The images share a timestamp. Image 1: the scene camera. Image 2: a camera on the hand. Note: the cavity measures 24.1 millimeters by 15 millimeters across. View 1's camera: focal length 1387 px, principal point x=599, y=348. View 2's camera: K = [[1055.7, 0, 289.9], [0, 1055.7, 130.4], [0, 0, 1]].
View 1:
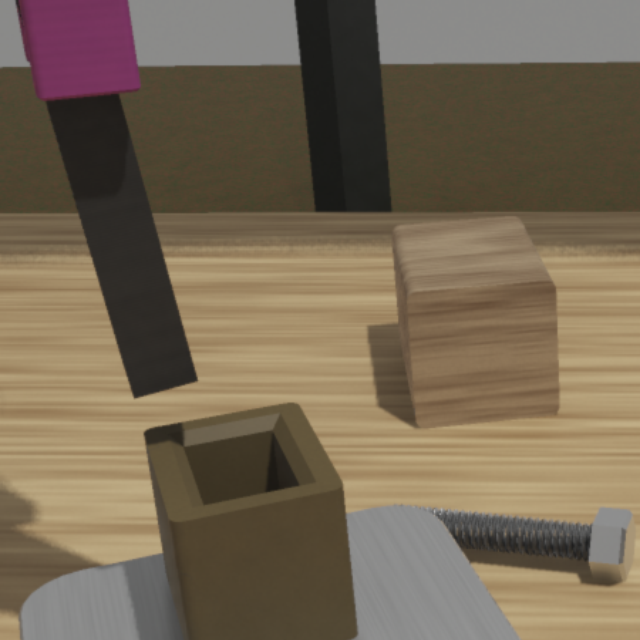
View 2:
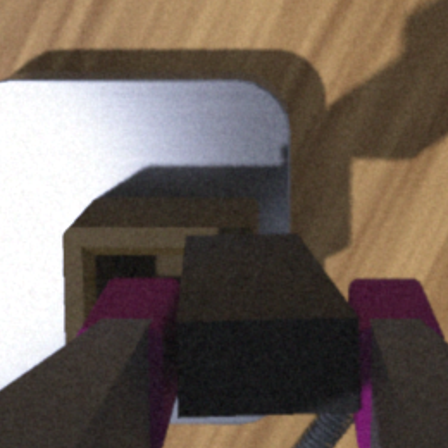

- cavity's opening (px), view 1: x=239, y=457
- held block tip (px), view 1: x=159, y=373
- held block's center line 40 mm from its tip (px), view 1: x=92, y=139
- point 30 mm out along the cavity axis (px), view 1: x=216, y=283
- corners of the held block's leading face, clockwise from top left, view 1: x=123, y=365, x=183, y=349, x=198, y=381, x=134, y=399
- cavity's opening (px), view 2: x=159, y=297
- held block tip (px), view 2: x=242, y=263
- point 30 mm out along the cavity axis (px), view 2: x=135, y=353
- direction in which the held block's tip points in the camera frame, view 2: [-0.09, -0.03, 1.00]
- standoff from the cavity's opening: 10 mm
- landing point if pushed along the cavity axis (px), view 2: x=244, y=248
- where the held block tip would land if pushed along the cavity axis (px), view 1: x=168, y=429

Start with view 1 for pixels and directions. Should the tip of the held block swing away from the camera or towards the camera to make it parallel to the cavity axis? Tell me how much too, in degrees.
away, 4°

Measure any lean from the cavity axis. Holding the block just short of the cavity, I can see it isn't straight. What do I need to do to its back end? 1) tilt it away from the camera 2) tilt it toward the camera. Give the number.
2

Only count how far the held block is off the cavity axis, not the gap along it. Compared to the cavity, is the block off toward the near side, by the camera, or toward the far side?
Toward the far side, 15 mm.

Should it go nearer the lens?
Yes

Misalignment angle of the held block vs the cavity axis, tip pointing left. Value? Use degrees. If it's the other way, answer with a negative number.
-7

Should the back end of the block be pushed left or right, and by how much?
Right, 7°
